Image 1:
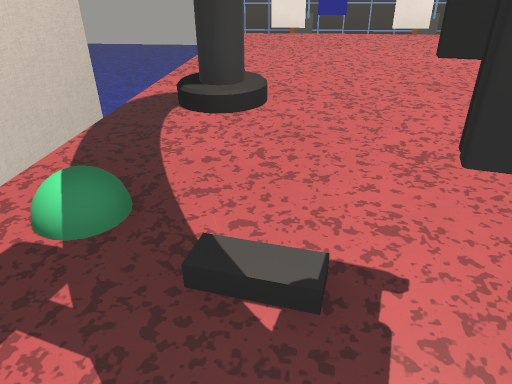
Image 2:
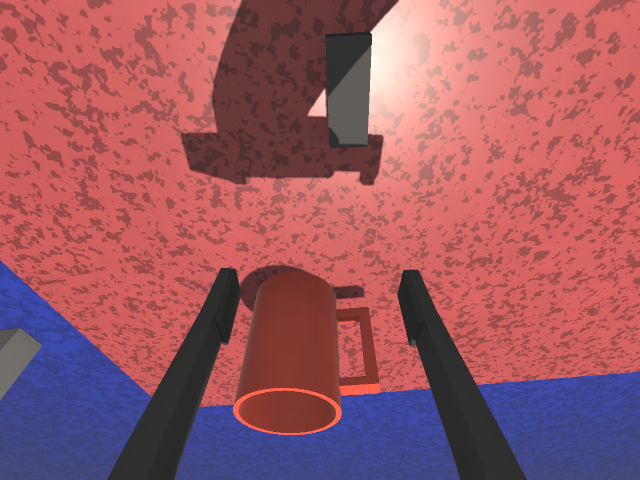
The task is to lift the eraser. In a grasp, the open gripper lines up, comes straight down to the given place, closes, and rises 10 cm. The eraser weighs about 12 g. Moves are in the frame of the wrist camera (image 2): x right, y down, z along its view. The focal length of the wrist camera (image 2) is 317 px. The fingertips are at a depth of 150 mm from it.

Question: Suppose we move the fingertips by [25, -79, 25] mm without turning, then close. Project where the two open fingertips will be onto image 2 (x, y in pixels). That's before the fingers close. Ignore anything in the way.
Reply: [295, 131] and [433, 133]

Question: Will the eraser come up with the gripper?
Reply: No.

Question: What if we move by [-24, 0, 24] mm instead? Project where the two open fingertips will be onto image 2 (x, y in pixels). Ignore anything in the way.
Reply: [206, 275] and [345, 276]

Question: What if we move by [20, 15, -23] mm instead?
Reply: [275, 326] and [464, 327]
